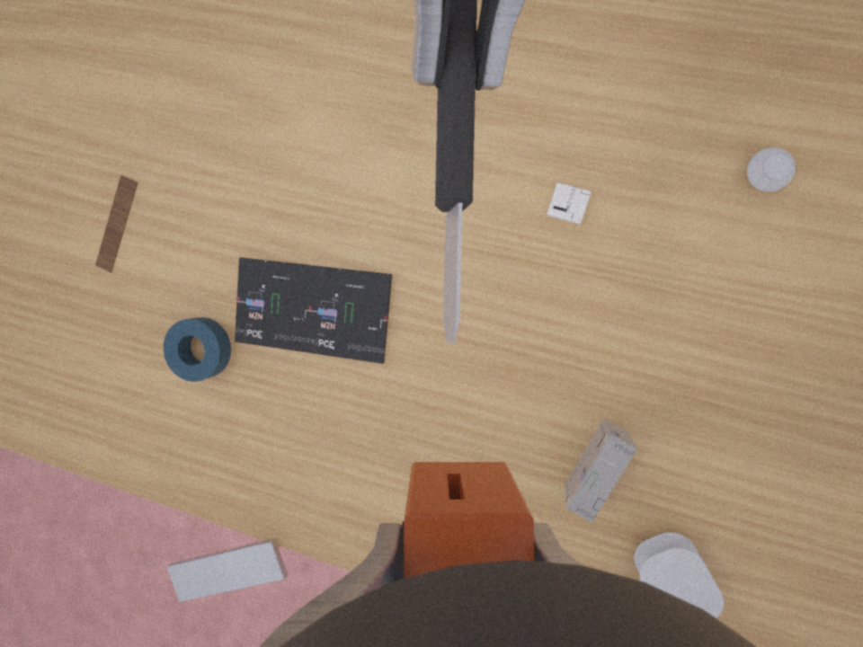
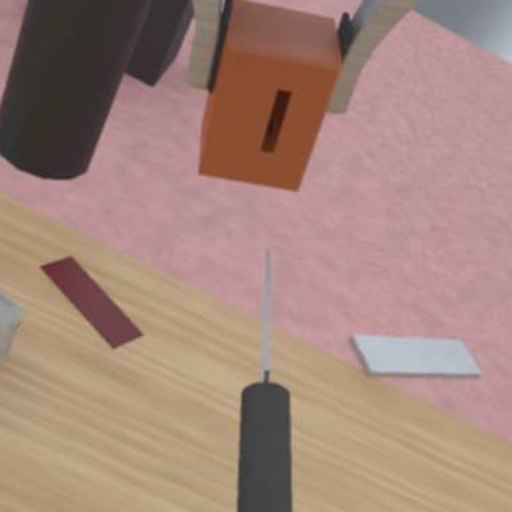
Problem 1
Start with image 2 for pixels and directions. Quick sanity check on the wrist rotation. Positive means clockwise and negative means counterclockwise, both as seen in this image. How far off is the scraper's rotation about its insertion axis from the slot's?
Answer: -11°
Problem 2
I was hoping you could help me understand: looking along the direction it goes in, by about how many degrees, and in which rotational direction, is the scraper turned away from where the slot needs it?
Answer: 11° counterclockwise
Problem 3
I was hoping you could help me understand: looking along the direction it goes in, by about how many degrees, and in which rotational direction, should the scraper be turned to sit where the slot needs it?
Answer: 11° clockwise
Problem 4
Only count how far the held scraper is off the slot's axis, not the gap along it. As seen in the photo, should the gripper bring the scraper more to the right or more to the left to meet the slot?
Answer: It should bring it more to the right.
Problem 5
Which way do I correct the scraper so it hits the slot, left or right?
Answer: right
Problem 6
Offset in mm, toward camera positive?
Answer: -18 mm
